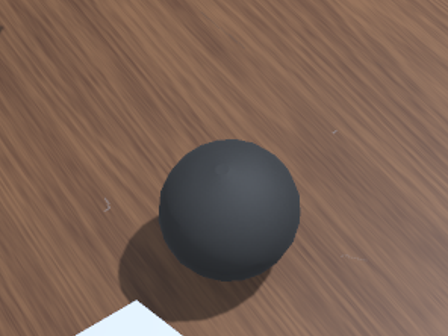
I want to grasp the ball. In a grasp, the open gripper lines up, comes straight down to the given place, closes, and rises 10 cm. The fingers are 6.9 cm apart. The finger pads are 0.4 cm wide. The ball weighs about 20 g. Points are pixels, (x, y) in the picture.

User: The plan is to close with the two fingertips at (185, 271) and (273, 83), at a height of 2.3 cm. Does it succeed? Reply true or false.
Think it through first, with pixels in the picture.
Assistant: Way in: clear.
The fingers overlap it by 1.7 cm from their tips.
Width at the pads: 3.8 cm
Once gripped, the pads press on it about 10° from head-on.
Weight: about 20 g
Center of mass: (230, 209), 0.3 cm horizontally from the middle of where it's gripped
The pads can hold that.
Answer: true
